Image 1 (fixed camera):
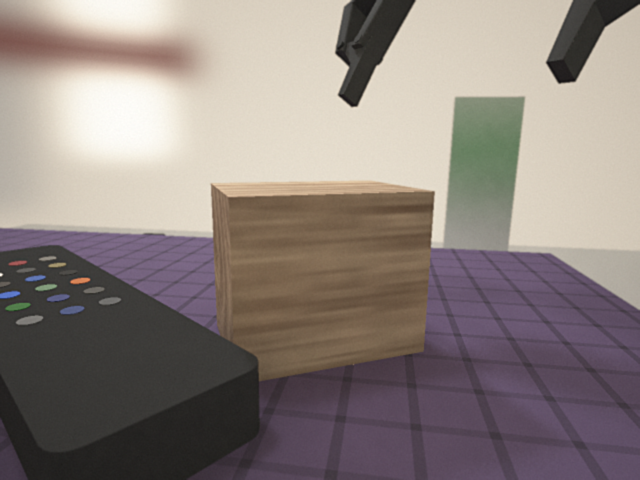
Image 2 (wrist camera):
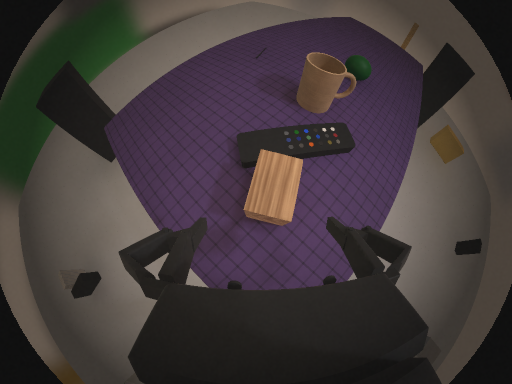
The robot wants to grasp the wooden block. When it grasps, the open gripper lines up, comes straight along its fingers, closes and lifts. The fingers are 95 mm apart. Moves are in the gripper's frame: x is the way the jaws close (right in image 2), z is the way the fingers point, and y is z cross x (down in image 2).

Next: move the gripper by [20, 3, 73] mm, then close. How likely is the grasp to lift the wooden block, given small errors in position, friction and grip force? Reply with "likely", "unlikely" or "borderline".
likely

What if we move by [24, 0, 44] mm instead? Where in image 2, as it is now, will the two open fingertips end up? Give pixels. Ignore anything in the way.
[242, 205] and [331, 204]

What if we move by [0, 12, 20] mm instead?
[214, 226] and [316, 225]

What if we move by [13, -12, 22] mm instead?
[227, 200] and [332, 200]

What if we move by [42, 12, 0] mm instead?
[260, 238] and [364, 232]

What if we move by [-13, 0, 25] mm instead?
[201, 211] and [304, 212]

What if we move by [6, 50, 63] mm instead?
[229, 238] and [305, 237]

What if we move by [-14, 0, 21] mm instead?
[198, 213] and [304, 213]

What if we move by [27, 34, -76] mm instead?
[233, 342] and [389, 315]
